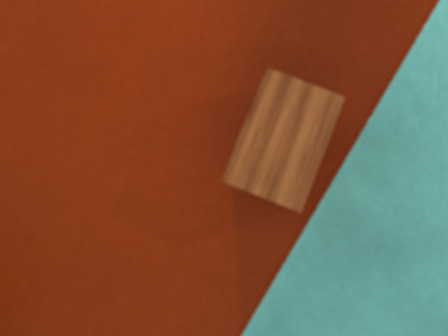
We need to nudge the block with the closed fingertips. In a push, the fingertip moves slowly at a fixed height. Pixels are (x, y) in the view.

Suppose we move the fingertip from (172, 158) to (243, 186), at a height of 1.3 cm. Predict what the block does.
It slides, and turns counterclockwise by about 20° (seen from above).

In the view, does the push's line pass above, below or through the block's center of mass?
Below it

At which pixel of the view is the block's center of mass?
(285, 142)
